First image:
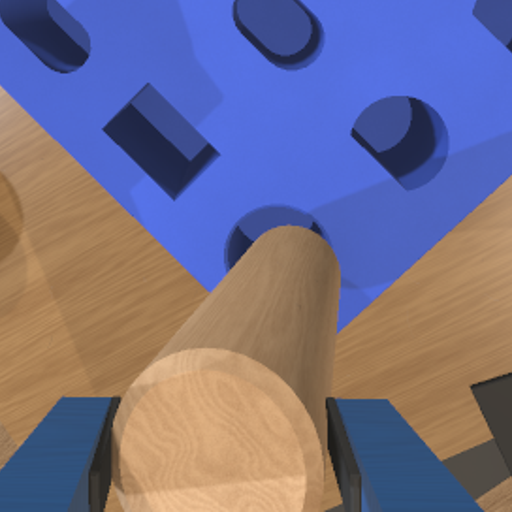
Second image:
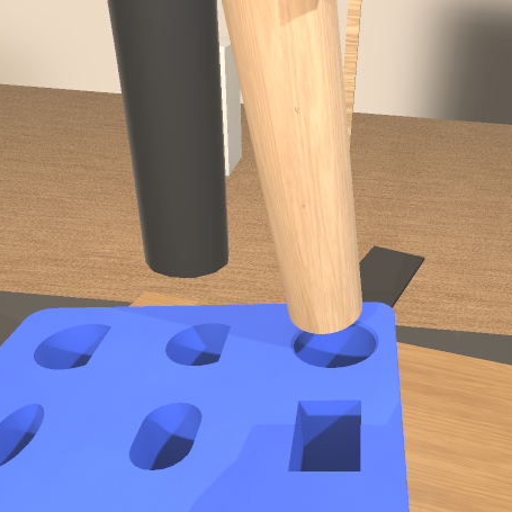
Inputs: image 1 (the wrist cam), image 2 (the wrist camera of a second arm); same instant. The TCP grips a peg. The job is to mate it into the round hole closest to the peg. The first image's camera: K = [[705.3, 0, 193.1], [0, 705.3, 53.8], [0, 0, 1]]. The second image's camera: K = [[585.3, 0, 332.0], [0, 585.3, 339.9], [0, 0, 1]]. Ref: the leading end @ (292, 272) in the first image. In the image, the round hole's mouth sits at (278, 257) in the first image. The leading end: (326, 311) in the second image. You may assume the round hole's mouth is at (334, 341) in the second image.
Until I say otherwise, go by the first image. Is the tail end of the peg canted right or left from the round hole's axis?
Left
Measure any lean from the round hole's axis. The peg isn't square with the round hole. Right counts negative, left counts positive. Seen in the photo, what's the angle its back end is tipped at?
6°
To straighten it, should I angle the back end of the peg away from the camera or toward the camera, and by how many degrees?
Away from the camera, 12 degrees
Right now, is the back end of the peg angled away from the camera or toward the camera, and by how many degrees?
Toward the camera, 12 degrees
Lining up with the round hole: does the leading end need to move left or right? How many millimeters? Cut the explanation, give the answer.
Left, 3.6 mm
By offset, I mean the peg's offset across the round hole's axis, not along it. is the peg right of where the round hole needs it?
yes
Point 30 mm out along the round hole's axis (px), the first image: (281, 300)
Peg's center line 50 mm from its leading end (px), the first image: (272, 319)
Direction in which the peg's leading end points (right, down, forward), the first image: [0.22, 0.10, 0.97]
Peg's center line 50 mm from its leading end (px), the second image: (308, 192)
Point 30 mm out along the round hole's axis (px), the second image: (330, 268)
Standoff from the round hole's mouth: 11.8 mm
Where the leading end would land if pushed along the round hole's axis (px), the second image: (327, 338)
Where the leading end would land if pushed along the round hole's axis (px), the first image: (290, 257)
